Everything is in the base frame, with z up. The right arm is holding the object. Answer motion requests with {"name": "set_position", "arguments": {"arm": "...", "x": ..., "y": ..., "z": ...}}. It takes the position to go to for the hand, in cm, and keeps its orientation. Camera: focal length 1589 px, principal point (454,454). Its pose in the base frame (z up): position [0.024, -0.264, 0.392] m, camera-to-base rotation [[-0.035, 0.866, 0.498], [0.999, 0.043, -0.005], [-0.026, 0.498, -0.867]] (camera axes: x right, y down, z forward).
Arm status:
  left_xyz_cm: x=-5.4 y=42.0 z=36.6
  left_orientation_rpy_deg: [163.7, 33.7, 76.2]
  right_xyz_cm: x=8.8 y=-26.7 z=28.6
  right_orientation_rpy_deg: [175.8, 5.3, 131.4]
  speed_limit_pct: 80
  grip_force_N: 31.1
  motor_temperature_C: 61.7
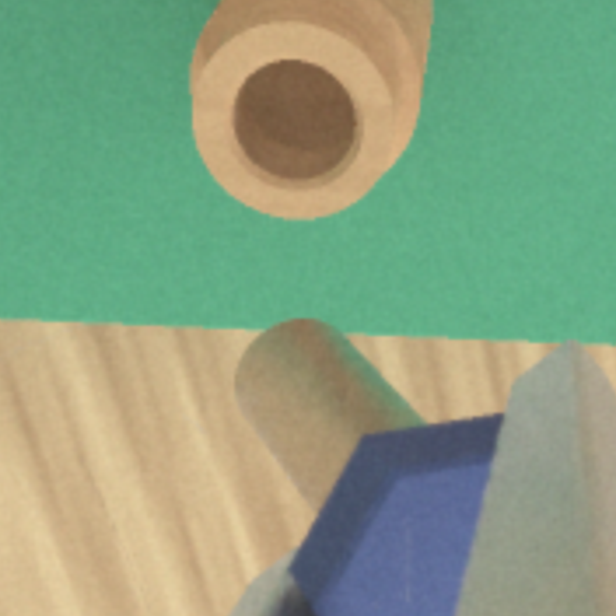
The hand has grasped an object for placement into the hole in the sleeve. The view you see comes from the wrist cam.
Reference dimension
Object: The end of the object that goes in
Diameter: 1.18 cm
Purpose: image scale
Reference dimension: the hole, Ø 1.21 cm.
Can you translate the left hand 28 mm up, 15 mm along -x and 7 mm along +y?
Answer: {"name": "set_position", "arguments": {"arm": "left", "x": -6.9, "y": 42.7, "z": 39.4}}

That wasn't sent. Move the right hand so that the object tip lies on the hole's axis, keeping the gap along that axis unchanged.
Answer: {"name": "set_position", "arguments": {"arm": "right", "x": 7.1, "y": -26.9, "z": 28.6}}

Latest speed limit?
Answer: 80%
